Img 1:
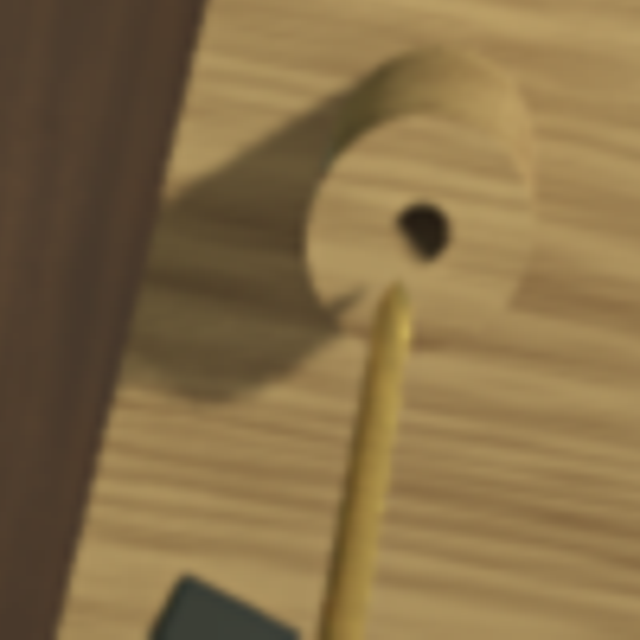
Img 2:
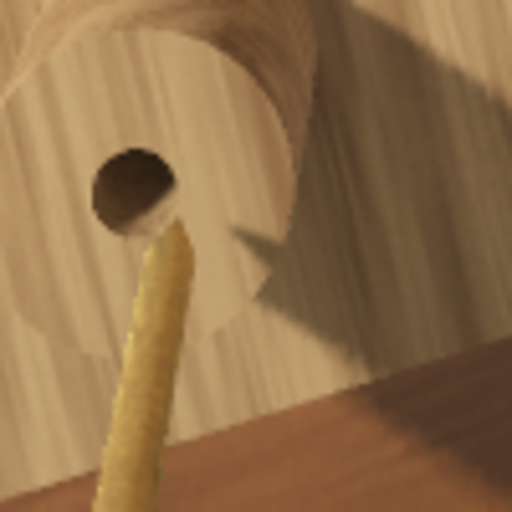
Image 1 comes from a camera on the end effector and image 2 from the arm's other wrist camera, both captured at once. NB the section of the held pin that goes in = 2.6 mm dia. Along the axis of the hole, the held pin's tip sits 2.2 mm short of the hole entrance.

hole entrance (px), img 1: (421, 233)
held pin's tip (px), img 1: (398, 280)
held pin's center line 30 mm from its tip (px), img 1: (350, 569)
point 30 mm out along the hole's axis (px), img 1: (386, 478)
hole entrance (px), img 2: (134, 193)
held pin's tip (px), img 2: (177, 220)
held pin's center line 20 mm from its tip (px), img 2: (131, 472)
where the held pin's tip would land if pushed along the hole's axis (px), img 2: (183, 196)
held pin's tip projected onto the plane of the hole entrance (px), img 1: (401, 265)
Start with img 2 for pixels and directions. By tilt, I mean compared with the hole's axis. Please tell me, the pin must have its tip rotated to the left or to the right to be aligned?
To the right.
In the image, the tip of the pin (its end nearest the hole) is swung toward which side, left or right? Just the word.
left
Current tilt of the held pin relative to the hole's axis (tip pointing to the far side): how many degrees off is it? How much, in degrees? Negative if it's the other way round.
1
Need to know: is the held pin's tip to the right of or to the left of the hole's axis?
right
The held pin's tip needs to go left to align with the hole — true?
yes
